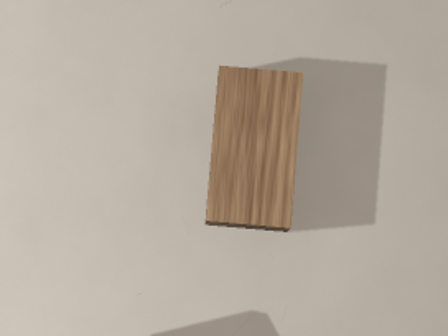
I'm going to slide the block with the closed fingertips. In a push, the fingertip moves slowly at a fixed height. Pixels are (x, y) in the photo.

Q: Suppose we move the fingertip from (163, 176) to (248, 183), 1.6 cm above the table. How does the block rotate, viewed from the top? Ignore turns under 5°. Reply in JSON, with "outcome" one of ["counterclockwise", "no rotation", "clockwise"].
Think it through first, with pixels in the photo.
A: In the photo, it goes mostly right.
The center of mass is at (253, 149).
The push's line passes below the center of mass.
Pushing right, below the center of mass, turns it counterclockwise.
Answer: {"outcome": "counterclockwise"}
